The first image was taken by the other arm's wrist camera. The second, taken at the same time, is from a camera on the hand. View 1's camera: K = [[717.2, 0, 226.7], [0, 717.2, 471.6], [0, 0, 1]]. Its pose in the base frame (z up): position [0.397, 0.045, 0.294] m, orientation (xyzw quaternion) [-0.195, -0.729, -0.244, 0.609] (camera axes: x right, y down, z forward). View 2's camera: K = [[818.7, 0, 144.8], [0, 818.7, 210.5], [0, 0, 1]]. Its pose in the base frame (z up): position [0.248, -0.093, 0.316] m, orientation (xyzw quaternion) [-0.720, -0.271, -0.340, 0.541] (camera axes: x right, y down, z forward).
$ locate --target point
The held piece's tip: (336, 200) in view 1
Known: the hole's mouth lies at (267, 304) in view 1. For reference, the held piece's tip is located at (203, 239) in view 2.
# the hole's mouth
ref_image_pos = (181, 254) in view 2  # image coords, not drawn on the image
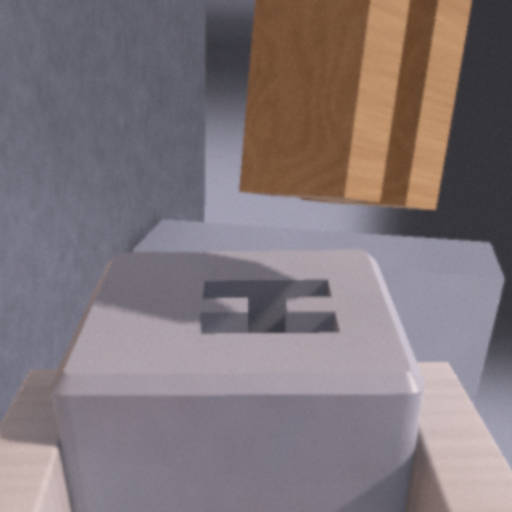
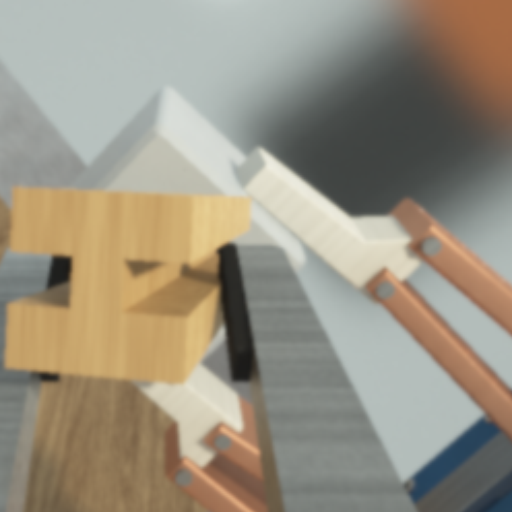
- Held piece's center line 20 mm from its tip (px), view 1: (358, 34)
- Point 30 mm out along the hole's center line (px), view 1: (270, 71)
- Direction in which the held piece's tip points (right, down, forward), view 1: [-0.09, 0.94, 0.33]
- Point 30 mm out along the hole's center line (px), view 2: (180, 306)
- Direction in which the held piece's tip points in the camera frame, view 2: [0.19, -0.02, 0.98]
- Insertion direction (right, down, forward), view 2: [0.05, -0.29, 0.96]
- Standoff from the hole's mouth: 14.0 mm
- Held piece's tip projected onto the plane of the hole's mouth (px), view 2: (202, 220)
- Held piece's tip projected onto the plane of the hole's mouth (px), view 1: (330, 298)
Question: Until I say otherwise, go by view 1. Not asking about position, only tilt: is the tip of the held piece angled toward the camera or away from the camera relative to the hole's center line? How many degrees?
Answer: Toward, 17 degrees
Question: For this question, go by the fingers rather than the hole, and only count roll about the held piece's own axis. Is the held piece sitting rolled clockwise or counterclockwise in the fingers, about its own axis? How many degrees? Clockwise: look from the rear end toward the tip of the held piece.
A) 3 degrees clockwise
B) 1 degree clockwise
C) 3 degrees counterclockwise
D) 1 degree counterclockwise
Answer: A
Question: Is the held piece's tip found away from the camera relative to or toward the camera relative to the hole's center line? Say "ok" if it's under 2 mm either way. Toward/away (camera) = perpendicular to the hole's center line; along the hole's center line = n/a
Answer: Away
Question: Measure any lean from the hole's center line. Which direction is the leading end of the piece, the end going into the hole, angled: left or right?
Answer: left
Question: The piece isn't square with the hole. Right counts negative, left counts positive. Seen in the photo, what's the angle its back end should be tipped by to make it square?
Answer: 5°
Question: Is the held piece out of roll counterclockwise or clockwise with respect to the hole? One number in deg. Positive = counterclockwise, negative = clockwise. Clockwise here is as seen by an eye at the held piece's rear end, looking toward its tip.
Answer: -48
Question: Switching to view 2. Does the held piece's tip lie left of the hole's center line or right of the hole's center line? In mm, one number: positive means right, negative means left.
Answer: 4.9
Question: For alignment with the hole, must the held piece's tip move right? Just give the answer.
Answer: No
